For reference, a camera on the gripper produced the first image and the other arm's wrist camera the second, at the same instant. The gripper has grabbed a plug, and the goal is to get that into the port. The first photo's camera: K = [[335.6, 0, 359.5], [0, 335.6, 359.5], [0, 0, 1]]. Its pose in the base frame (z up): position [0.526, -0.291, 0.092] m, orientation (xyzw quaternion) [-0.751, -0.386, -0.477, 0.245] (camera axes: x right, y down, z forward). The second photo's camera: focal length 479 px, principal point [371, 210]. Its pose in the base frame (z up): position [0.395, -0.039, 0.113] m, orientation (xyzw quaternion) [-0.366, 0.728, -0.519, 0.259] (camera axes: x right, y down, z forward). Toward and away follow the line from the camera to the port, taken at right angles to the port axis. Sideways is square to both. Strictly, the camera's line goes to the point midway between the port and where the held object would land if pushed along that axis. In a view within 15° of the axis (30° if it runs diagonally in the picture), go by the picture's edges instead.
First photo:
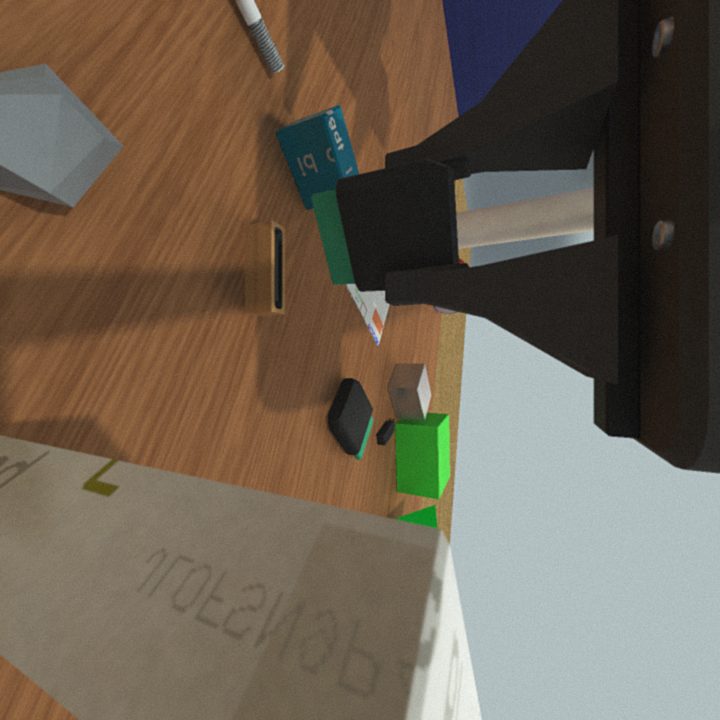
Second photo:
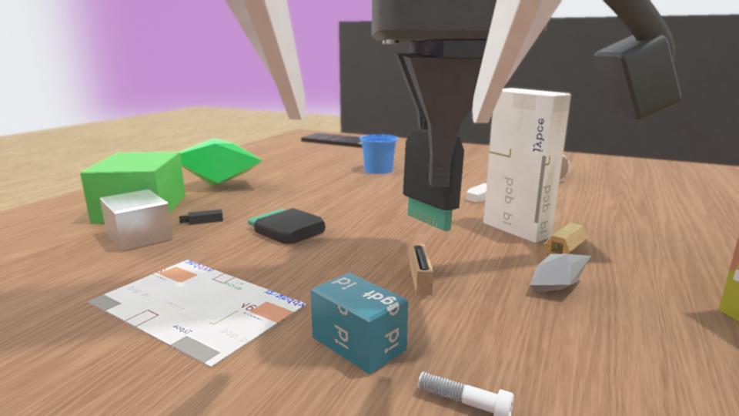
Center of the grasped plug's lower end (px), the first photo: [325, 242]
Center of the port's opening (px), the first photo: [278, 268]
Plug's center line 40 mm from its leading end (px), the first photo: [445, 226]
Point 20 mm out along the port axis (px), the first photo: [325, 261]
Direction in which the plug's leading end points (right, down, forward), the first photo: [-0.89, -0.05, 0.45]
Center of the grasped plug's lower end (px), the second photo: [428, 222]
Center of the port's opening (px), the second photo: [421, 257]
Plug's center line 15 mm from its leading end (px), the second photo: [430, 191]
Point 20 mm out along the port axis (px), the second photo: [422, 219]
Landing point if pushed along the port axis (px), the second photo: [426, 262]
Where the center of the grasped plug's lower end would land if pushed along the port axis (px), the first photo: [275, 250]
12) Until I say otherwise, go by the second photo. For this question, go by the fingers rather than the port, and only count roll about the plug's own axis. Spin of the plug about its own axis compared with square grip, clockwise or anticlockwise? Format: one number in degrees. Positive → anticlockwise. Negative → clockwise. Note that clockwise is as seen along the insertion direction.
+31
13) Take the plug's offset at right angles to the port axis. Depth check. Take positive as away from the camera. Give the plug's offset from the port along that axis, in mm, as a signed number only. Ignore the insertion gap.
-5.6
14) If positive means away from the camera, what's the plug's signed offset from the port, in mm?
-5.6 mm
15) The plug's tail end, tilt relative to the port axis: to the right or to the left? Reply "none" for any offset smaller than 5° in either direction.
none
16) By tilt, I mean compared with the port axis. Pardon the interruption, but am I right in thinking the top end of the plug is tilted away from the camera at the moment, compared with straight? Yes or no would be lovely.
Yes
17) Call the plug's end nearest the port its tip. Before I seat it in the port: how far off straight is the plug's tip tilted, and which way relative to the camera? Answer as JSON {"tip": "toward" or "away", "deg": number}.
{"tip": "toward", "deg": 3}
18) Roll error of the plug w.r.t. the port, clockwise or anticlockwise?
Anticlockwise
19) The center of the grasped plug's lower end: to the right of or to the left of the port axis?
Right
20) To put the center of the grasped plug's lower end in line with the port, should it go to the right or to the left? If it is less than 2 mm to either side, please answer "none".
Left
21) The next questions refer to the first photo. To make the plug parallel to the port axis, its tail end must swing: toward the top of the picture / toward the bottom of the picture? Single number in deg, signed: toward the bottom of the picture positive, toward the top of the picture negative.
-2
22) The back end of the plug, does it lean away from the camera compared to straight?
No
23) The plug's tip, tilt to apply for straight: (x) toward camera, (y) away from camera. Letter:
x
